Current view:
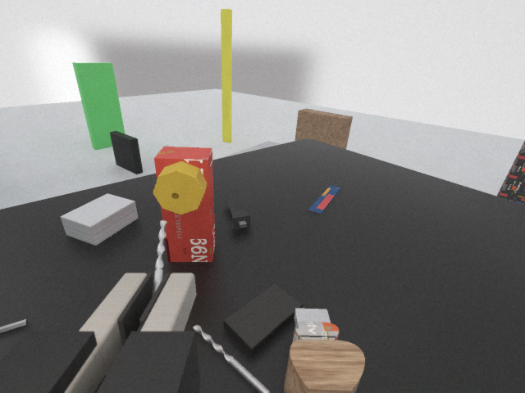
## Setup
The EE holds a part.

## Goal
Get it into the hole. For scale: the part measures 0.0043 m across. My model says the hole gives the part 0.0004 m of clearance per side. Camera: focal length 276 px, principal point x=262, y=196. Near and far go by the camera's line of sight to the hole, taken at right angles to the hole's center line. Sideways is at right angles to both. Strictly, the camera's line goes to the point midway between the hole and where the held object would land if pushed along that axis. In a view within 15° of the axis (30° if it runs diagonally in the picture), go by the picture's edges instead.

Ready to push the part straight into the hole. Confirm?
Not yet. Swing the part's tail end 14 degrees to the left and 9 degrees toward the viewer, pivoting on its leading end. Shift the part 2.8 mm toward the viewer. Then slide it straight in.
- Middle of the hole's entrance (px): x=175, y=196
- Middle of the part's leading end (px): x=163, y=221
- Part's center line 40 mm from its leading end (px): x=158, y=276
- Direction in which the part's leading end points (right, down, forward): [-0.19, -0.67, 0.72]
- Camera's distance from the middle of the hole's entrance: 21.1 cm
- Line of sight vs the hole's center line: 31 degrees
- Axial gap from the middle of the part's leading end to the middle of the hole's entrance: 30.0 mm
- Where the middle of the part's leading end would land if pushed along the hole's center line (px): x=174, y=199
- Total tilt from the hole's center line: 17 degrees
